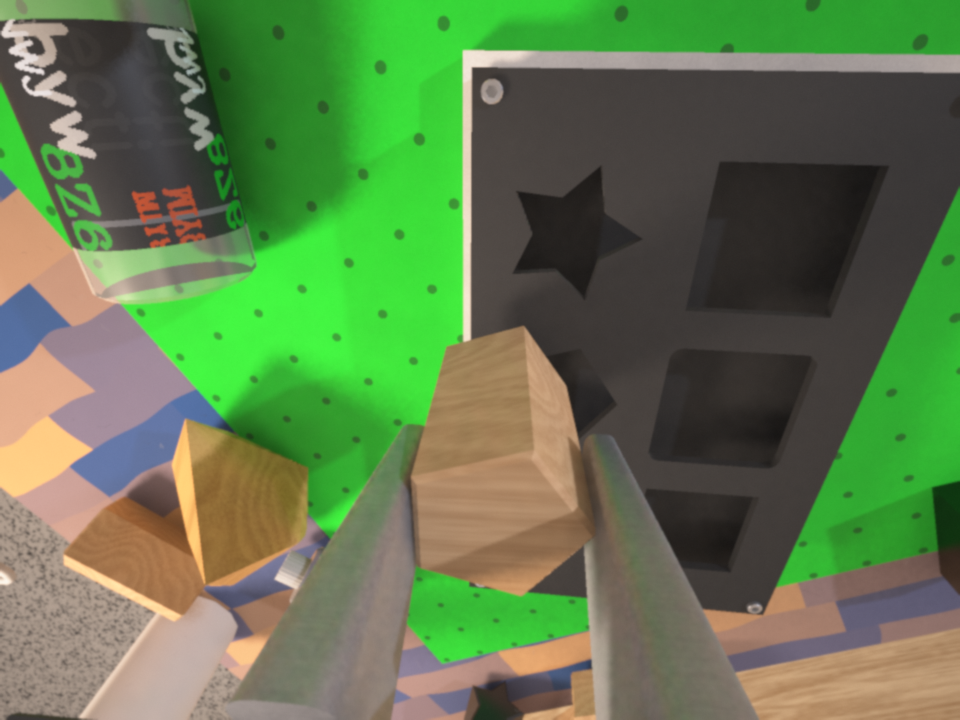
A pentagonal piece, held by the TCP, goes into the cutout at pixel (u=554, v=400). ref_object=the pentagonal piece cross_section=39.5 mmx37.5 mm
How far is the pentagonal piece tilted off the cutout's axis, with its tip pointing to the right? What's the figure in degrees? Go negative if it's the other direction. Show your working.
Tip at (500, 381)
50 mm back along its center line: (497, 486)
If it were straight, that would be at (485, 491)
The difference has a component of 11.6 px to the right
At about 4.4 px/mm, that's 11.6 / 4.4 = 2.6 mm
Its rear end leans asin(2.6 / 50) = 3° that way, so its tip points to the left
Final answer: -3
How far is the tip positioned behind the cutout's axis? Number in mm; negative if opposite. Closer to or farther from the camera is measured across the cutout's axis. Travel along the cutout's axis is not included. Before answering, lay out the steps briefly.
Tip at (500, 381), cutout at (554, 400)
Gap along the axis ≈ 12.4 mm
Pushed straight in, it lands at (502, 363)
Its miss has a component of 35.8 px toward the viewer
Scale that way ≈ 2.51 px/mm
Offset = 35.8 / 2.51 = 14.3 mm
Final answer: -14.3
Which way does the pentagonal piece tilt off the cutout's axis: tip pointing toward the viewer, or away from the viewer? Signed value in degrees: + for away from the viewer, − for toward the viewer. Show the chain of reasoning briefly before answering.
Tip at (500, 381)
50 mm back along its center line: (497, 486)
If it were straight, that would be at (485, 491)
The difference has a component of 4.8 px toward the viewer
At about 3.36 px/mm, that's 4.8 / 3.36 = 1.4 mm
Its rear end leans asin(1.4 / 50) = 2° that way, so its tip points away from the viewer
Final answer: 2
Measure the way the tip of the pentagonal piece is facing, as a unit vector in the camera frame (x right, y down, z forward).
[0.05, -0.45, 0.89]
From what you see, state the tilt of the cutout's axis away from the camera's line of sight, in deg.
32°
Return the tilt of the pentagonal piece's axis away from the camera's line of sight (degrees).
28°
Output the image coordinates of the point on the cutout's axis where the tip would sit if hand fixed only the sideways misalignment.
(555, 420)
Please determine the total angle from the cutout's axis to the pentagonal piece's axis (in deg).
3°
